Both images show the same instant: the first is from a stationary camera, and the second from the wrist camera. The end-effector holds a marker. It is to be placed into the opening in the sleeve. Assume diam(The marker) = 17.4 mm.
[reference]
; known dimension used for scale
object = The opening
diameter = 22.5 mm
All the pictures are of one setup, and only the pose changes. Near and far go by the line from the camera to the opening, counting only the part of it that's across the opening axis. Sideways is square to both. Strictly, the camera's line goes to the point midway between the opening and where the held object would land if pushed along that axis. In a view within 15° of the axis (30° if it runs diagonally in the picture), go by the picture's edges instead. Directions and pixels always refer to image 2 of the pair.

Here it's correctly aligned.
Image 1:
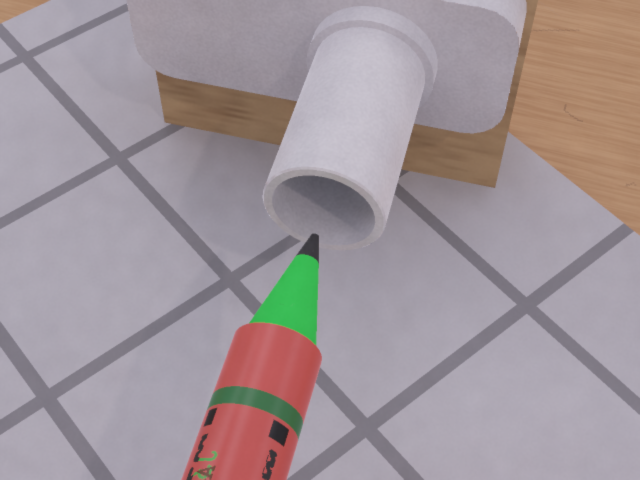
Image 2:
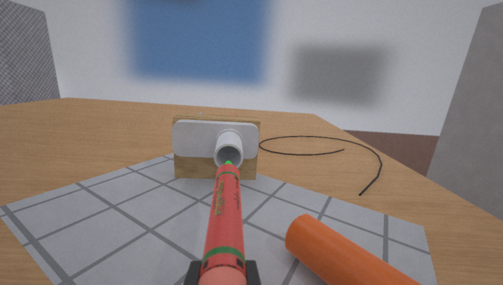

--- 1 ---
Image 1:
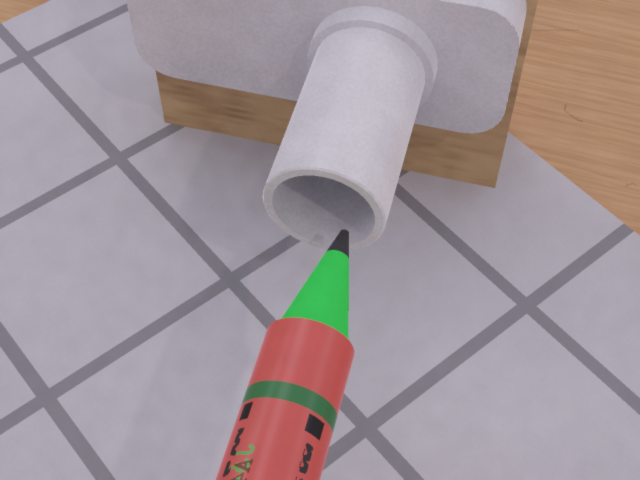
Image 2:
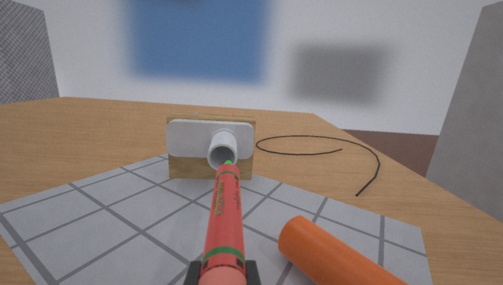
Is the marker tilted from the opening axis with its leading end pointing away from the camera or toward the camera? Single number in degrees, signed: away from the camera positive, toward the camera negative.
0
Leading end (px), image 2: (228, 160)
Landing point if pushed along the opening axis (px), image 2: (228, 158)
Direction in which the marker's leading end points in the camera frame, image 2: [-0.08, -0.30, 0.95]

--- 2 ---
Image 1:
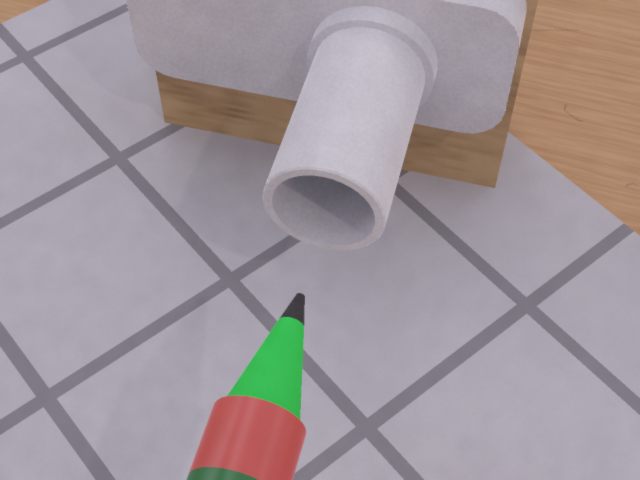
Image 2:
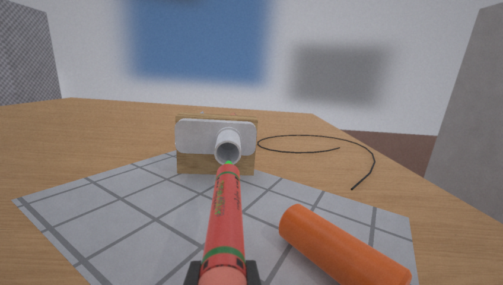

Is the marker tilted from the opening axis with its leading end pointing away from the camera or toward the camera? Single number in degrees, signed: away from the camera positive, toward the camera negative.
0
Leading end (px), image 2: (228, 160)
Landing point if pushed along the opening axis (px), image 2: (229, 151)
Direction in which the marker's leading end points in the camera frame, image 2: [-0.08, -0.30, 0.95]

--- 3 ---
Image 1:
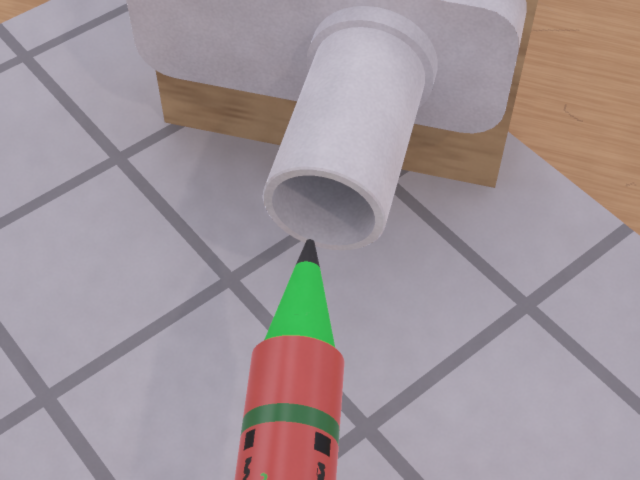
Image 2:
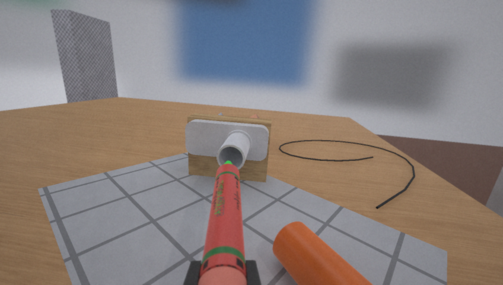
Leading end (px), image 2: (228, 160)
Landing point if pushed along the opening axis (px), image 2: (230, 156)
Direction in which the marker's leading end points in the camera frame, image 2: [-0.08, -0.30, 0.95]
